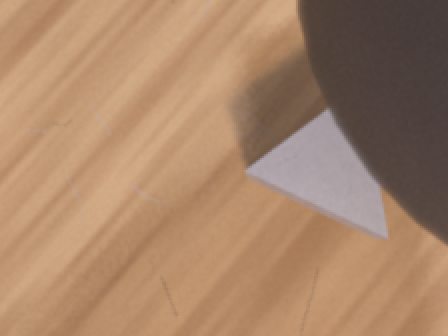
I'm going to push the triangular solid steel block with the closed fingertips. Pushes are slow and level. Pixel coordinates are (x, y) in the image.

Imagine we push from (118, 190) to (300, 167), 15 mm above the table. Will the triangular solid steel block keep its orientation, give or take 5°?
Yes.
